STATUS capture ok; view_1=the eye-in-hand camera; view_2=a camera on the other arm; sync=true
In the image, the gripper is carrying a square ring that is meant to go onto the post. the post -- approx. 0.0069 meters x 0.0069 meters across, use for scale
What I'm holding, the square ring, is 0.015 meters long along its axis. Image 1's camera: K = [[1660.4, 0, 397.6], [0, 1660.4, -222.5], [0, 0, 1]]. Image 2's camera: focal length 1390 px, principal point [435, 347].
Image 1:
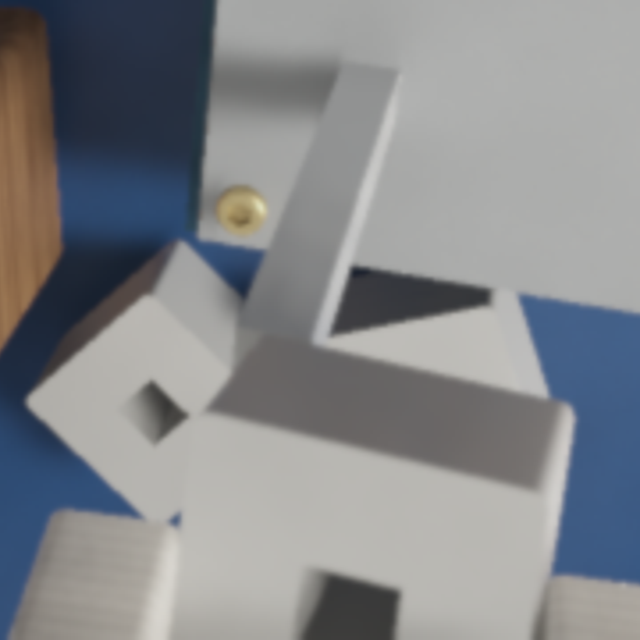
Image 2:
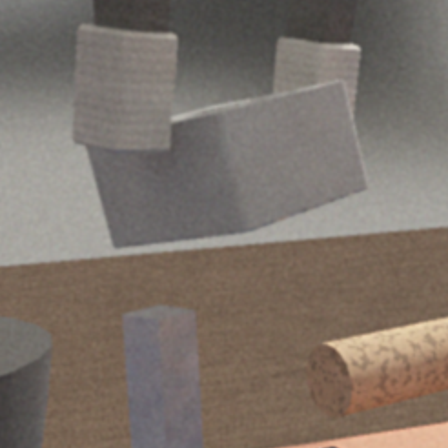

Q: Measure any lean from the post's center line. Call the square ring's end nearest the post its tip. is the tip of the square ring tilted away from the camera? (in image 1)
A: yes
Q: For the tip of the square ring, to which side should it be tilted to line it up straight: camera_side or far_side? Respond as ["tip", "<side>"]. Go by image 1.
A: ["tip", "camera_side"]
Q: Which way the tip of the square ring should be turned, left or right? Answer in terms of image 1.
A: It should be turned to the left.
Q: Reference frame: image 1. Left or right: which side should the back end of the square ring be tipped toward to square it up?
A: Right
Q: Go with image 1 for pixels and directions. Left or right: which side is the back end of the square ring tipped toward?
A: Left
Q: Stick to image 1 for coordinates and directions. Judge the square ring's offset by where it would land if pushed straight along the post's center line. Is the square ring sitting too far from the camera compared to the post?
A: Yes
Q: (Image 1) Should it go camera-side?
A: Yes.
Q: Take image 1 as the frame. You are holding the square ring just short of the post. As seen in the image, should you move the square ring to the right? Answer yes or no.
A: No
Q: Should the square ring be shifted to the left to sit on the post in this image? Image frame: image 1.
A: Yes
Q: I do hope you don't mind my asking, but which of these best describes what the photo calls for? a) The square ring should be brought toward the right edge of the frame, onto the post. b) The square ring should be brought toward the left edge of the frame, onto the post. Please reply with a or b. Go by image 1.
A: b
